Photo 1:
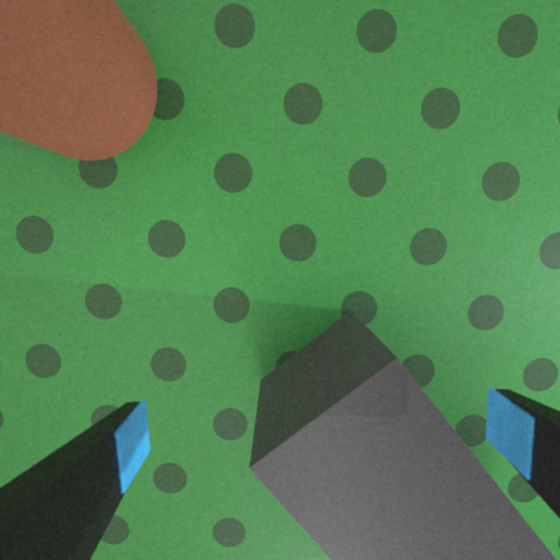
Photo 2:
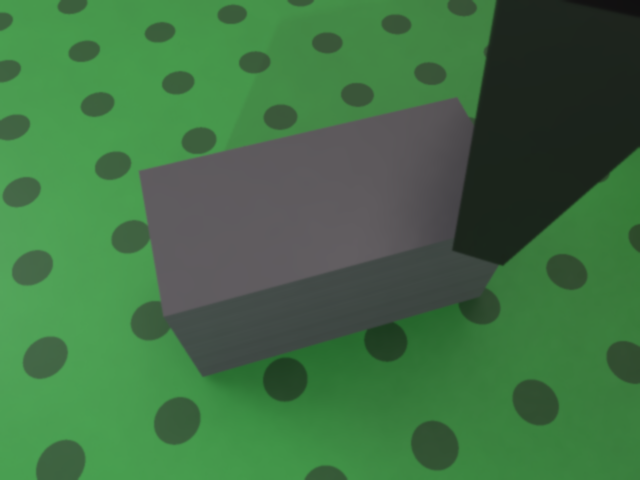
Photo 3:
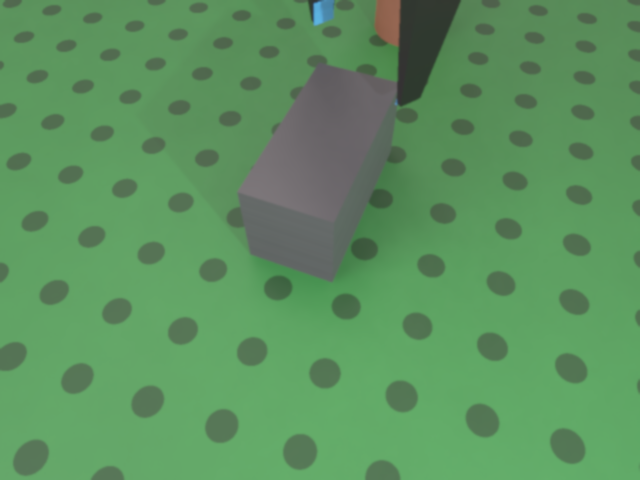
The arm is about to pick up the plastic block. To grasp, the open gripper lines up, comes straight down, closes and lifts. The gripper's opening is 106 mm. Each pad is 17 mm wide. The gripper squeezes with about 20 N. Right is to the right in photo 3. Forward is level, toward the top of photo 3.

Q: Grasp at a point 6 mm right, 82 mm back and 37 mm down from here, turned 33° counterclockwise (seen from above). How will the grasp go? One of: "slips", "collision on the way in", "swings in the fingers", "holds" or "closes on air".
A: collision on the way in
